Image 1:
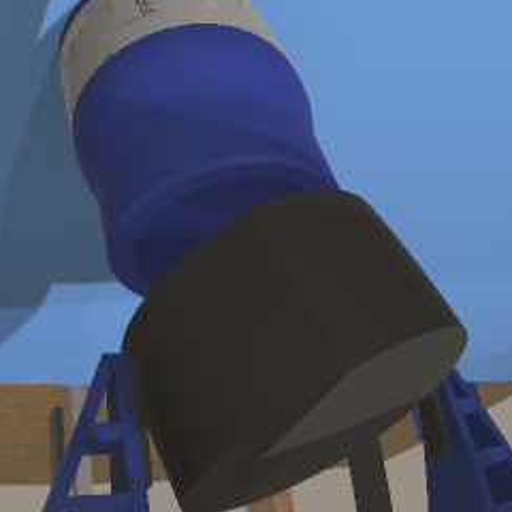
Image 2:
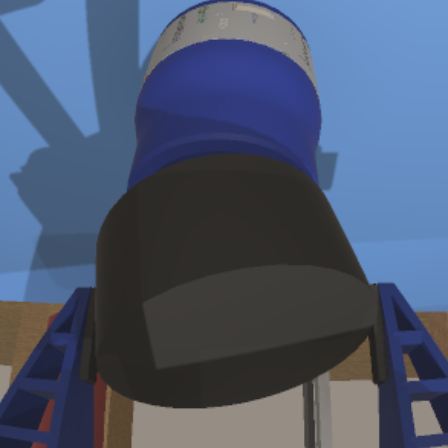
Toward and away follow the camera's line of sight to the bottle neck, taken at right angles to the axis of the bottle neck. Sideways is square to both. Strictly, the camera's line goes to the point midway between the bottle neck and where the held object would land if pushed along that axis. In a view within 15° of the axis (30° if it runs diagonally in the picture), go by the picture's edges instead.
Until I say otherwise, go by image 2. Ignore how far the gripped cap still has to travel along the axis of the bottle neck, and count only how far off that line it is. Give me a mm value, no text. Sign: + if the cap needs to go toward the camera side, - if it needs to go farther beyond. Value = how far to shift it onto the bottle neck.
-4.1

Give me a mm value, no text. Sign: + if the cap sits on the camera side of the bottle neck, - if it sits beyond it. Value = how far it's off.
4.1

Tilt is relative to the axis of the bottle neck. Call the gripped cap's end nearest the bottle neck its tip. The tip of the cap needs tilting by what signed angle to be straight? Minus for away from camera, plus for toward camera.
+11°

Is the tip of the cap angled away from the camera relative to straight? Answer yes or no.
yes

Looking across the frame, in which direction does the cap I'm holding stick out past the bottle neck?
To the left.

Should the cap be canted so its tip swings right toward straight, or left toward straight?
Right
